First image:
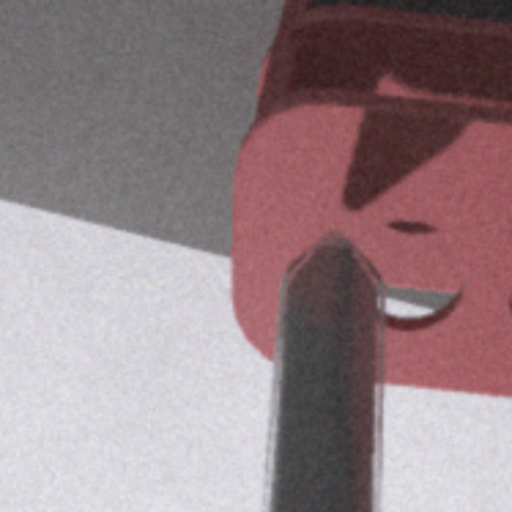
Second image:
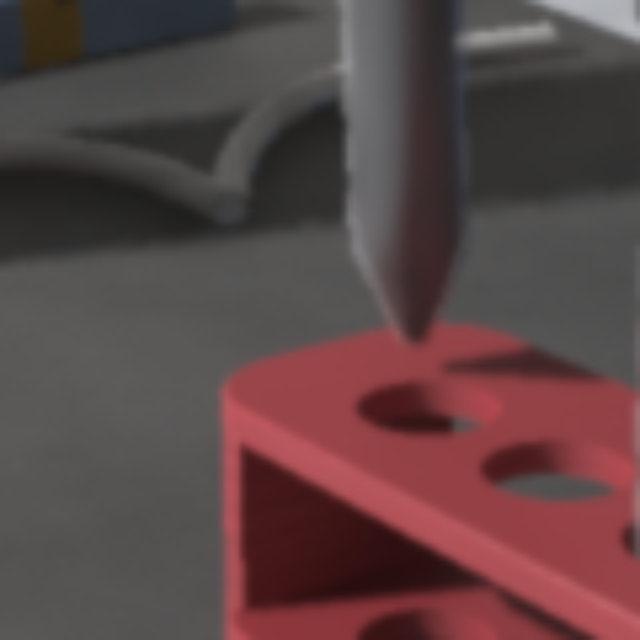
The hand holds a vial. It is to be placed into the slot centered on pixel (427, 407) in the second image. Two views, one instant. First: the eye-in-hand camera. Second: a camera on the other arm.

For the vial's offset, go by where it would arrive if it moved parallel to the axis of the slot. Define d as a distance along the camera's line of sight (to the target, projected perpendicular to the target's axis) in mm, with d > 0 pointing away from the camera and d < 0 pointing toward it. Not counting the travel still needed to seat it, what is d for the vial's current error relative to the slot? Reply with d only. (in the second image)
10.4
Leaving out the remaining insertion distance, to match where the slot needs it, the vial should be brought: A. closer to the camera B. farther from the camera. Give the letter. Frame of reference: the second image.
A
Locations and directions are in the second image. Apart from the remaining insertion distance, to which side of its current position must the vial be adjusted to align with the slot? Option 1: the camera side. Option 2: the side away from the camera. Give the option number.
1
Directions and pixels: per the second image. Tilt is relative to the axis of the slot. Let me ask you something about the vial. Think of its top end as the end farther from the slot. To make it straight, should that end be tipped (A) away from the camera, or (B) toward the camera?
A
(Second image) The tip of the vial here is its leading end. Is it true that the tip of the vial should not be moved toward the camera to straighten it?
No
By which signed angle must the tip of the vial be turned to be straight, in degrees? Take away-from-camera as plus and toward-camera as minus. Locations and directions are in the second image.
-6°
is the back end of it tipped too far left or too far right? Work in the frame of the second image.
left
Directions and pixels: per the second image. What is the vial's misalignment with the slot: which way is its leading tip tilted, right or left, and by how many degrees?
Right, 2 degrees
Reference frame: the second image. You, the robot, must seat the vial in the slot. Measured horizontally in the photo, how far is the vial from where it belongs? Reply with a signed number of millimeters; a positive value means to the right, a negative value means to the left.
-1.4 mm
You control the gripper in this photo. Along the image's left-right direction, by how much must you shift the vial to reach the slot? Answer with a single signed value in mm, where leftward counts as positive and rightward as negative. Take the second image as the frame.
-1.4 mm
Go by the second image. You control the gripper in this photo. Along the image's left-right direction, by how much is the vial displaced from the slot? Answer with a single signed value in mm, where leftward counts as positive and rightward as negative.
+1.4 mm
